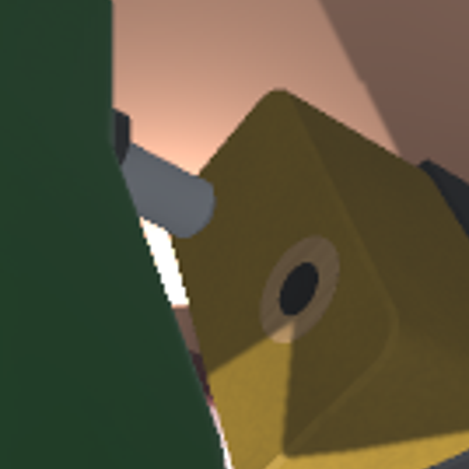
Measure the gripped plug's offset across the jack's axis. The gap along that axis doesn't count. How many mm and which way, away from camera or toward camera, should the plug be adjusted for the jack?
6 mm away from the camera.

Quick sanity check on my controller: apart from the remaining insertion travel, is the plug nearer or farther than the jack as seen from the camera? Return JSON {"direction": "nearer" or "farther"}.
{"direction": "nearer"}

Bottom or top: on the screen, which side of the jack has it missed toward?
top

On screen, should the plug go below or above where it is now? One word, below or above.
below

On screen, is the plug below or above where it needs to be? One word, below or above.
above
